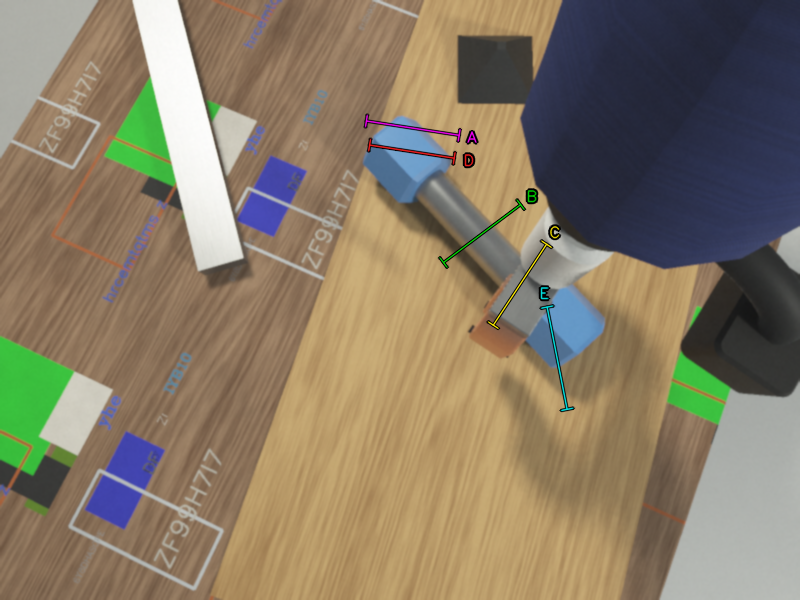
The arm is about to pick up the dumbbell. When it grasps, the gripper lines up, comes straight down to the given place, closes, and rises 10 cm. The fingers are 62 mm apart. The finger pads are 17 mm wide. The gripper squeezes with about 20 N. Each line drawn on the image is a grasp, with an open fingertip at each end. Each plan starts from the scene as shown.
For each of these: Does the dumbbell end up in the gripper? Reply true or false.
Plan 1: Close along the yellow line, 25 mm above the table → false
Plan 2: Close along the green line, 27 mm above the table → false
